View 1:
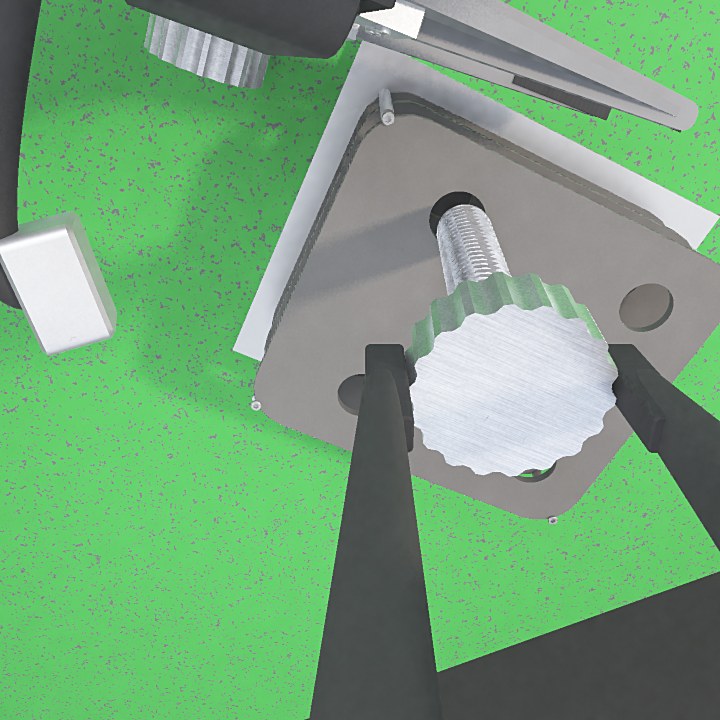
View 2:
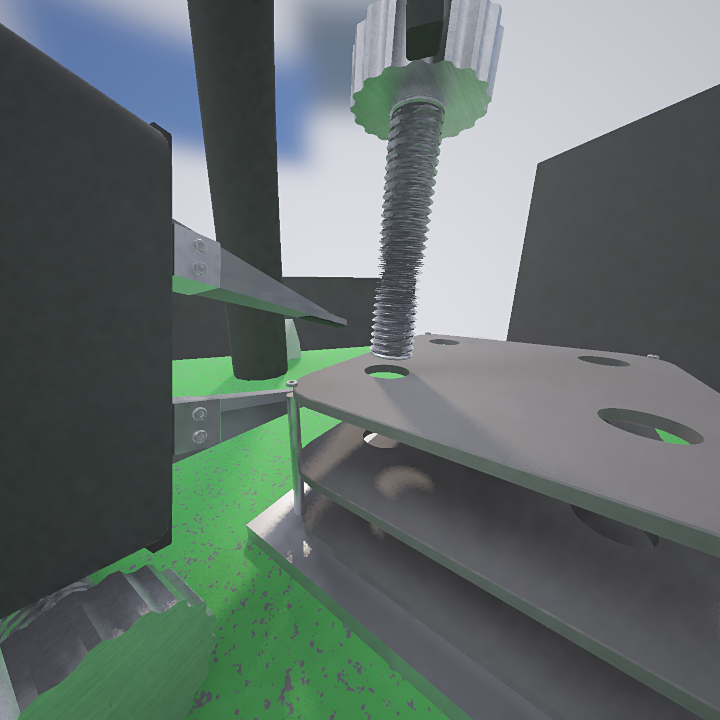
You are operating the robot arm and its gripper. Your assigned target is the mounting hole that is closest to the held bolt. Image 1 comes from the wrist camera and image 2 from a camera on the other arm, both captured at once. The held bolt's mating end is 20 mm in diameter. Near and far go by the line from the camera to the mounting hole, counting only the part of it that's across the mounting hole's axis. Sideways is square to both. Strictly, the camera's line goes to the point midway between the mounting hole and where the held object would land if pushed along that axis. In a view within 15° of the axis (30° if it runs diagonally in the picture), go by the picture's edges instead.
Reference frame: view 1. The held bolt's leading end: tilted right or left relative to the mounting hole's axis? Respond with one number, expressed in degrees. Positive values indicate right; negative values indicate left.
2
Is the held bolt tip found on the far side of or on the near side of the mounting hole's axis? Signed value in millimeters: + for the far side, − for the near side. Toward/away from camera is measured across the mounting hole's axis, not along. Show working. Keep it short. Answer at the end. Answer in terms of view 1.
View 1: leading end at (463, 229), mounting hole at (457, 219)
View 2: leading end at (390, 354), mounting hole at (386, 370)
Let g be the gap along the axis, d the offset away from view 1's camera, and s the offset to the right in view 1
s ≈ 0.7 mm
In view 1 it looks 4.1 mm out along the axis: 0.31 g + 0.95 d = 4.1
In view 2 it looks 7.7 mm out along the axis: 0.95 g + 0.11 d + 0.28 s = 7.7
Solving: g = 7.7 mm, d = 1.8 mm
Final answer: 1.8
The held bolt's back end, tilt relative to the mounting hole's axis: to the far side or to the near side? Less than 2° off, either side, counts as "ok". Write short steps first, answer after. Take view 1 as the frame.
If it were straight, the held bolt would be seen about 19° from end-on
It's seen about 22° from end-on
Its back end leans 22 - 19 = 3° to the far side, so its leading end points to the near side
Final answer: Far side
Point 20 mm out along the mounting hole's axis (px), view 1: (464, 236)
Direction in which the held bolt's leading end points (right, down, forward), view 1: [0.03, -0.53, 0.85]
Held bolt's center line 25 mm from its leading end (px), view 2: (396, 299)
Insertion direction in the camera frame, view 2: [0.00, 0.96, 0.29]
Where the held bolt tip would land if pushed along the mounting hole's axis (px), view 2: (390, 370)
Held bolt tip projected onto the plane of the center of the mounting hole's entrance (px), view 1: (460, 223)
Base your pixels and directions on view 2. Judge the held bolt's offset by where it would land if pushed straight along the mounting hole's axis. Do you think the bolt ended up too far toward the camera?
No
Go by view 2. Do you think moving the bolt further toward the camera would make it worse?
No
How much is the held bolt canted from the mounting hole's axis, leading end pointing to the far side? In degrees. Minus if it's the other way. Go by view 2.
1
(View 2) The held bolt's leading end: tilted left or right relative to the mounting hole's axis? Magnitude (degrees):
3° left
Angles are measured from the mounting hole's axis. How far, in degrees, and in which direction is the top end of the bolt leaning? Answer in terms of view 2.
3° to the right
